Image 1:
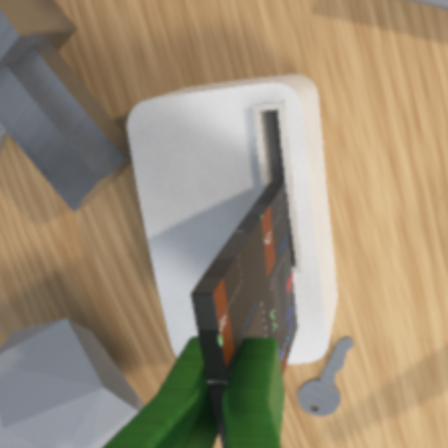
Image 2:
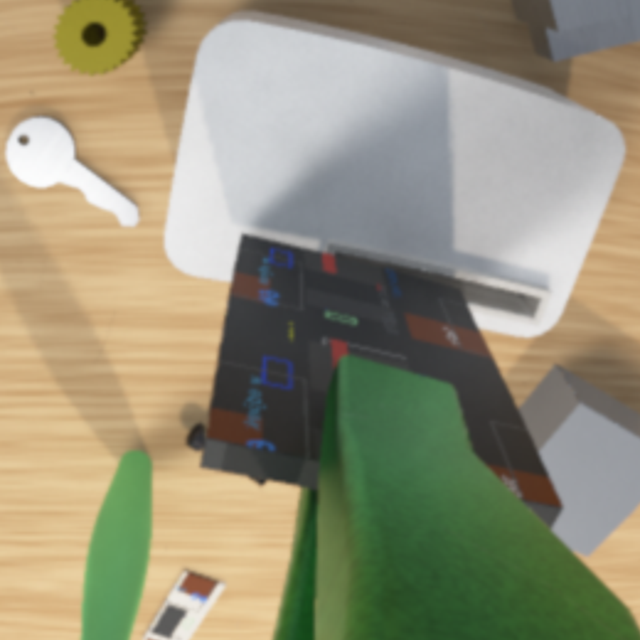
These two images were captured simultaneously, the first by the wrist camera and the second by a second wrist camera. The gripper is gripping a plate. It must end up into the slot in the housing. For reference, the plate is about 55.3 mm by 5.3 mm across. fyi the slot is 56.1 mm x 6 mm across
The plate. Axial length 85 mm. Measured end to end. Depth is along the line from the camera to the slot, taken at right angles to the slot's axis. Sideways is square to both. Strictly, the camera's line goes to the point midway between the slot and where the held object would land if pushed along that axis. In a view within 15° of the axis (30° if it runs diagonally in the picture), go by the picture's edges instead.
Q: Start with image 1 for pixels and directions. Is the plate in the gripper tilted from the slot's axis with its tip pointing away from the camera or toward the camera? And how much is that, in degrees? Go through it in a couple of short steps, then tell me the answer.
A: If it were straight, the plate would be seen about 23° from end-on
It's seen about 25° from end-on
Its rear end leans 25 - 23 = 2° away from the camera, so its tip points toward the camera
Answer: toward, 2 deg
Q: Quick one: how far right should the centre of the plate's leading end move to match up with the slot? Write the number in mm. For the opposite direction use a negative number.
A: -13.6
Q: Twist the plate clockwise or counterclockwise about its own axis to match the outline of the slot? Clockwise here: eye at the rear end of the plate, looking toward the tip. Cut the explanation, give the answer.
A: counterclockwise
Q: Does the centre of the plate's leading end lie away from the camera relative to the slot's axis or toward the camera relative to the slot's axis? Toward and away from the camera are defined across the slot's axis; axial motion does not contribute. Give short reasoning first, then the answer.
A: Image 1: tip at [284, 258], slot at [277, 191]
Image 2: tip at [350, 269], slot at [440, 286]
Let g be the gap along the axis, d the offset away from image 1's camera, and s the offset to the right in image 1
s ≈ 13.6 mm
In image 1 it looks 17.7 mm out along the axis: 0.31 g + 0.95 d - 0.1 s = 17.7
In image 2 it looks -13.2 mm out along the axis: 0.46 g - 0.86 d + 0.2 s = -13.2
Solving: g = 1.8 mm, d = 19.5 mm
Answer: away
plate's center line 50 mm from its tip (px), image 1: [252, 328]
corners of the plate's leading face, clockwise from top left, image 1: [269, 182], [285, 181], [298, 327], [284, 327]
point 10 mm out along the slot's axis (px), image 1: [271, 199]
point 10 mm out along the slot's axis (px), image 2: [448, 303]
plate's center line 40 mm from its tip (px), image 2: [364, 345]
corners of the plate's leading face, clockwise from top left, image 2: [241, 232], [459, 288], [452, 306], [236, 252]
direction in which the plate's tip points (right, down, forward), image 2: [-0.10, -0.59, 0.80]
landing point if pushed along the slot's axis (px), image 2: [349, 266]
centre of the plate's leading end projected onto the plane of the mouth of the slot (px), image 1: [285, 256]
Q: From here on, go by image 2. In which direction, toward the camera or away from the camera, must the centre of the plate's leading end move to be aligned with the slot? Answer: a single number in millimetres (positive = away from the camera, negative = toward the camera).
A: 13.8
